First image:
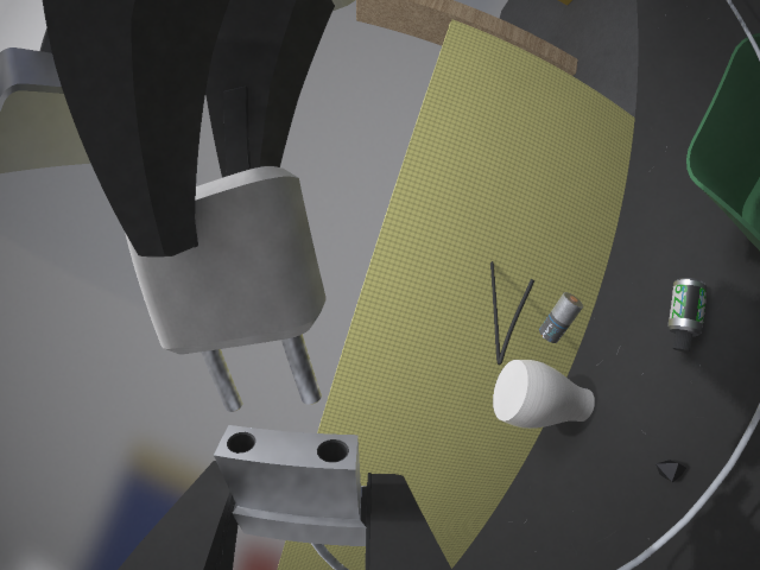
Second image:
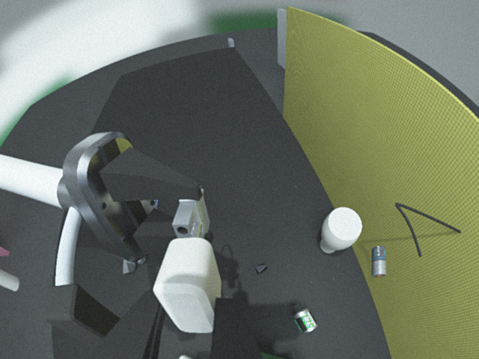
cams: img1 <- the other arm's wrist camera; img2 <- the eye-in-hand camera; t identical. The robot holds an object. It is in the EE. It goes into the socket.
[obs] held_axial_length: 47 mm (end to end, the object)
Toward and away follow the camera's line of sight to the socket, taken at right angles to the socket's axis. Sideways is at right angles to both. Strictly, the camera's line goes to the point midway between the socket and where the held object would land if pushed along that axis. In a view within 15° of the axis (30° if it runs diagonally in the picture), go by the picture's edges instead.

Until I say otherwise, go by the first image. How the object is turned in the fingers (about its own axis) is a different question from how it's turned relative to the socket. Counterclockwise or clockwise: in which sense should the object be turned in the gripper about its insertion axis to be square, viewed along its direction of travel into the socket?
Clockwise
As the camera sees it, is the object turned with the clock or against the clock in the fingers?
against
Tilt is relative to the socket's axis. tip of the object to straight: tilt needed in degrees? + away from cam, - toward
+8°
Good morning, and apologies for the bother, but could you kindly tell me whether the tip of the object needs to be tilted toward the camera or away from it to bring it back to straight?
Away
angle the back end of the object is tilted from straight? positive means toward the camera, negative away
-8°
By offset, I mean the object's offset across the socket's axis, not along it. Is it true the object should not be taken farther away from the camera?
Yes
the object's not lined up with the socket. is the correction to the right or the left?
to the right
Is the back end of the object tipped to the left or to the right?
left
